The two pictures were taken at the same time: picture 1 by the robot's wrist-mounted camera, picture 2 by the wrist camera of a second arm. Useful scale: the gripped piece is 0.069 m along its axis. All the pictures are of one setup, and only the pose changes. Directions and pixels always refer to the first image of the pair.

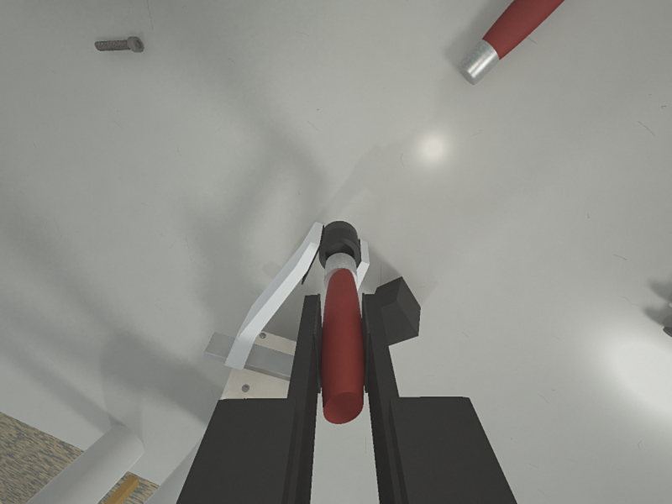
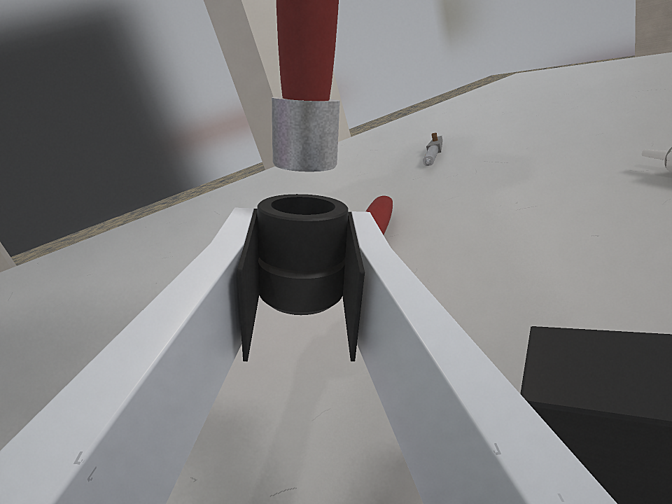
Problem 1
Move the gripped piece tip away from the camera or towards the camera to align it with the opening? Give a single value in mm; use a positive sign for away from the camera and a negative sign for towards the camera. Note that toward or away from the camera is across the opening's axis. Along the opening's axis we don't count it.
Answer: 0.0
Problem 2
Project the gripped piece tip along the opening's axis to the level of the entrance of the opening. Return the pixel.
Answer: (340, 256)

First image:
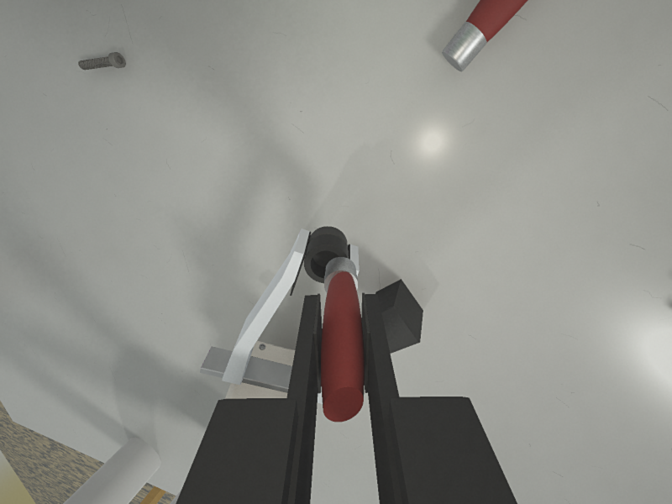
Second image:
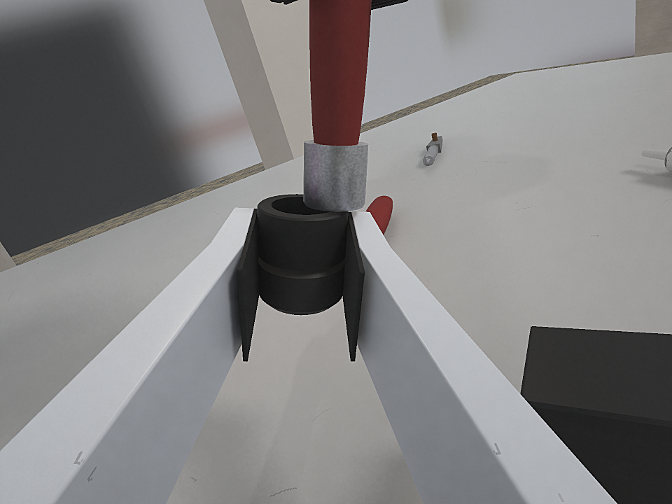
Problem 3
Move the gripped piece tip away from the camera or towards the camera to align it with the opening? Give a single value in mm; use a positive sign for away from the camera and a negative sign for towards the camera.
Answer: -2.2
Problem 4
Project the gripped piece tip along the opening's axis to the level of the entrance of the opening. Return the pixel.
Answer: (340, 269)

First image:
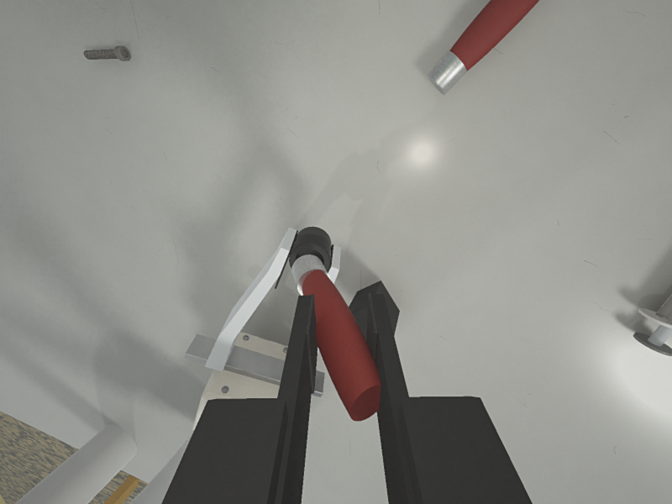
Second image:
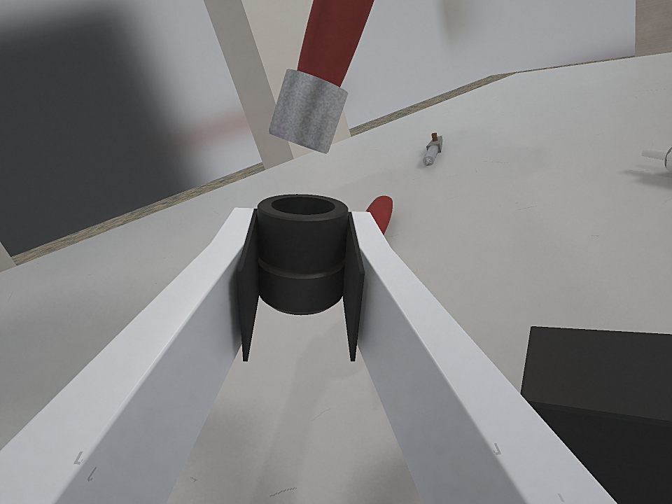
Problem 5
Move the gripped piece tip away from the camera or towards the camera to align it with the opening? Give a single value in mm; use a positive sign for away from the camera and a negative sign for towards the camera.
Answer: +4.1
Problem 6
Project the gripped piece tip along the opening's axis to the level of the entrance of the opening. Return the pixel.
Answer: (309, 254)

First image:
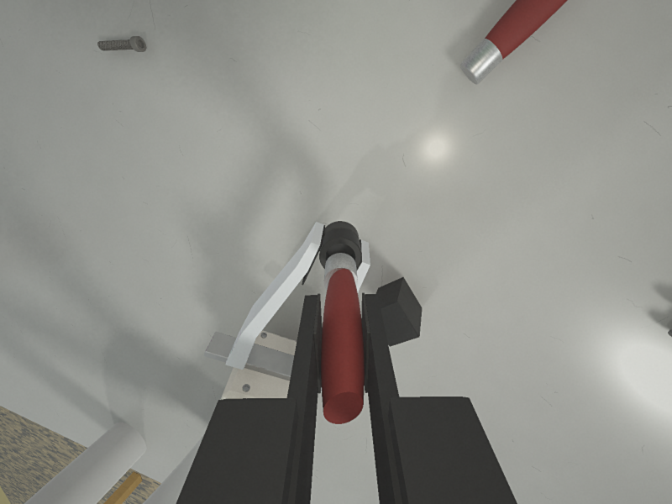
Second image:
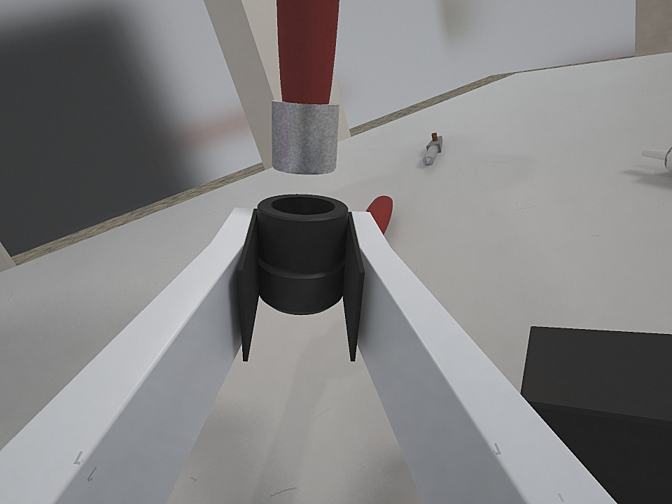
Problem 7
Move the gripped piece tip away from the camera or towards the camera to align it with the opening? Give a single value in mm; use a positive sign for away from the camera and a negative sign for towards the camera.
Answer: 0.0
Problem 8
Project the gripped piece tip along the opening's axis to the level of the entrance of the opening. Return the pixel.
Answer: (340, 257)

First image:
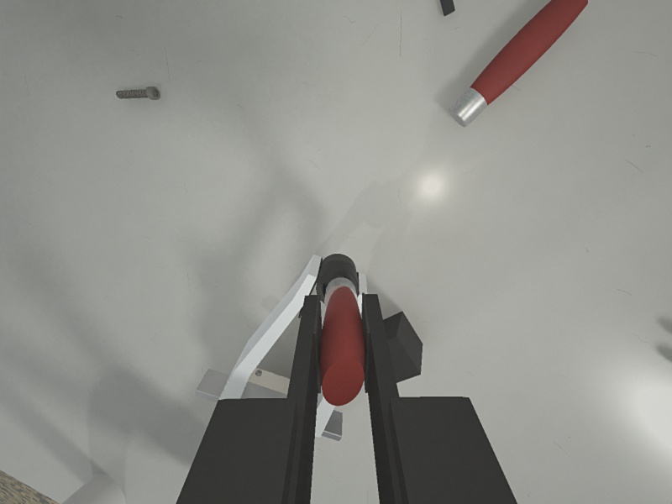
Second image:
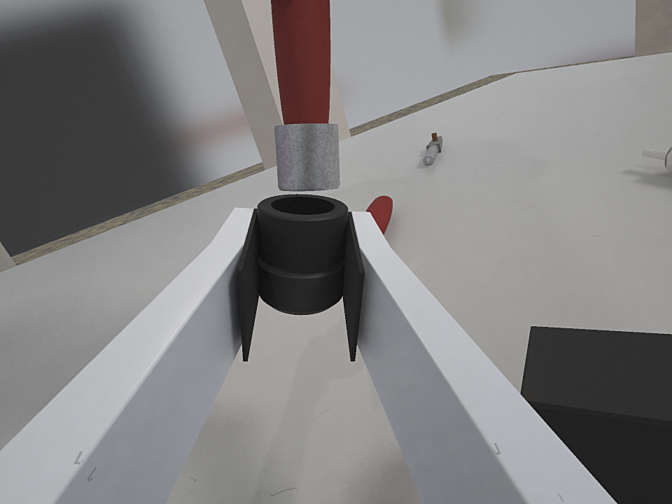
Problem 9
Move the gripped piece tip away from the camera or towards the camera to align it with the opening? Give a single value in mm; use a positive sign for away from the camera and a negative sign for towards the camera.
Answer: +0.6
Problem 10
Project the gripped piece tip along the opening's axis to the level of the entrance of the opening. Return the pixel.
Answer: (340, 288)

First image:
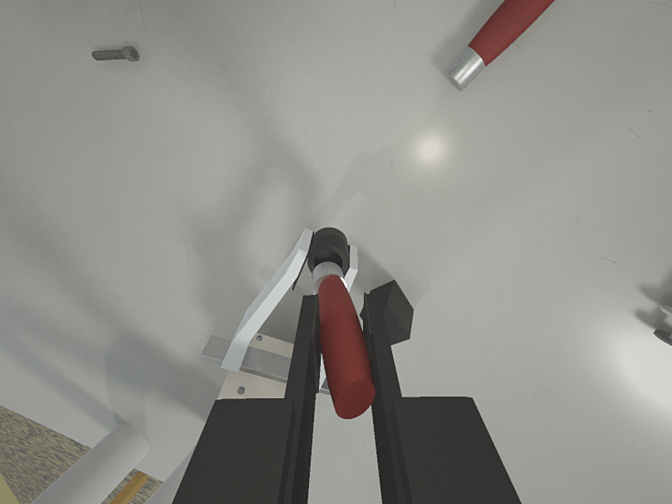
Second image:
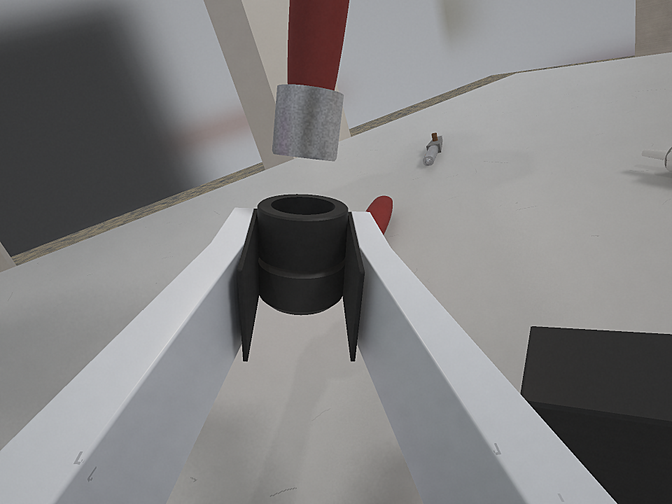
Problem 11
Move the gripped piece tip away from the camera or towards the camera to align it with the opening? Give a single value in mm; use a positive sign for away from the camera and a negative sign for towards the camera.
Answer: -0.2
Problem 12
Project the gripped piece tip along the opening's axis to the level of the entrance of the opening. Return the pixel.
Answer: (328, 263)
